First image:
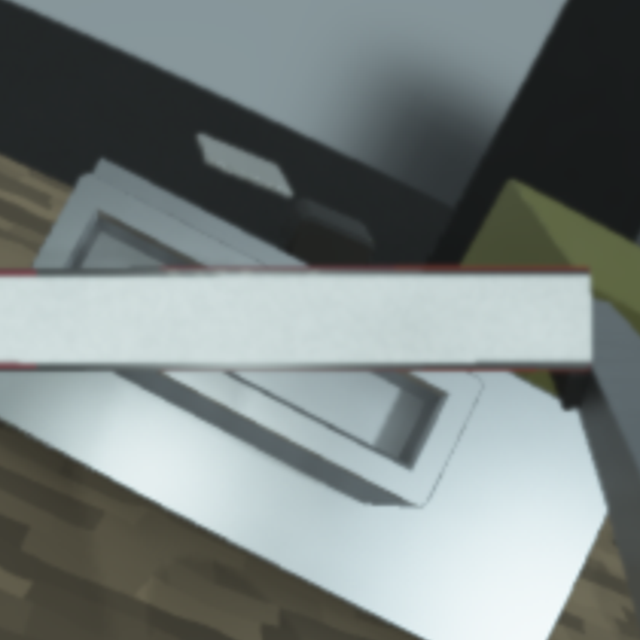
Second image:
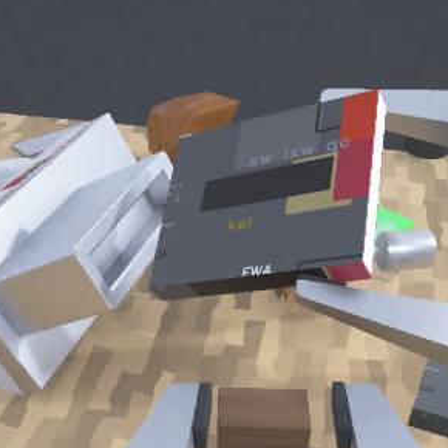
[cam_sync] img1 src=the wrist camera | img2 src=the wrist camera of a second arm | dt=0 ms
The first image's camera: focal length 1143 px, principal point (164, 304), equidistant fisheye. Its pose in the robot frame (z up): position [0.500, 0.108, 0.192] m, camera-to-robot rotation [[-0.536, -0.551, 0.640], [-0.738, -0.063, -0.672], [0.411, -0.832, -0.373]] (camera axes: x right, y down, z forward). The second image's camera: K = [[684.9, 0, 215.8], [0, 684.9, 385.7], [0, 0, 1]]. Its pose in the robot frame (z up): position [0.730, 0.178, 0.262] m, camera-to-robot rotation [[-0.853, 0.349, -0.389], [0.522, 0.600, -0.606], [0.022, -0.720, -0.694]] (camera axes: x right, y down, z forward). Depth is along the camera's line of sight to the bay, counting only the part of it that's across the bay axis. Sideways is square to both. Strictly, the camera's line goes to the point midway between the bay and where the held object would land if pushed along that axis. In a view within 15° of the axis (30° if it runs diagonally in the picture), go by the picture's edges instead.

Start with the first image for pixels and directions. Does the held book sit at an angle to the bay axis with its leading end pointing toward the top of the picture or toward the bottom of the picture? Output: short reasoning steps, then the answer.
Leading end at (256, 335)
50 mm back along its center line: (256, 327)
If it were straight, that would be at (292, 283)
The difference has a component of 43.4 px toward the bottom of the picture
At about 7.53 px/mm, that's 43.4 / 7.53 = 5.8 mm
Its tail end leans asin(5.8 / 50) = 7° that way, so its leading end points toward the top of the picture
So: up
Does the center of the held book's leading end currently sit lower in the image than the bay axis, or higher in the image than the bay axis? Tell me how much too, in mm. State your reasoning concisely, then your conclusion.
Leading end at (256, 335), bay at (253, 339)
Gap along the axis ≈ 14.8 mm
Pushed straight in, it lands at (248, 345)
Its miss has a component of 6.3 px toward the bottom of the picture
Scale that way ≈ 5.29 px/mm
Offset = 6.3 / 5.29 = 1.2 mm
So: lower, 1.2 mm
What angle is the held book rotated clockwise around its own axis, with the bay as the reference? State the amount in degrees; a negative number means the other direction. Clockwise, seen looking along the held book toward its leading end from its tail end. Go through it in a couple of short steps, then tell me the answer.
Across its leading end, its midline runs from (56, 334) to (455, 334)
Matched to the bay, that would run from (79, 242) to (433, 427)
So it's rolled about 28° counterclockwise
So: -28
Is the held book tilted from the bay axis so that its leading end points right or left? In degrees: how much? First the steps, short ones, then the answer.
Leading end at (256, 335)
50 mm back along its center line: (256, 327)
If it were straight, that would be at (292, 283)
The difference has a component of 35.9 px left
At about 7.57 px/mm, that's 35.9 / 7.57 = 4.7 mm
Its tail end leans asin(4.7 / 50) = 5° that way, so its leading end points right
So: right, 5°
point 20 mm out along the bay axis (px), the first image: (264, 323)
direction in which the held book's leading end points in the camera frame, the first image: [0.08, 0.05, 1.00]
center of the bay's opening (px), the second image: (141, 223)
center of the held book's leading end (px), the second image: (171, 216)
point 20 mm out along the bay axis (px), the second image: (179, 209)
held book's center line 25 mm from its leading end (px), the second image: (226, 207)
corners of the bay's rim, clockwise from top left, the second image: (165, 168), (181, 197), (112, 288), (91, 256)
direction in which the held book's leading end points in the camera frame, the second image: [-0.88, 0.03, 0.48]
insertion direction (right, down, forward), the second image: [-0.83, 0.16, 0.54]
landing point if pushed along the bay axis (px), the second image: (142, 227)
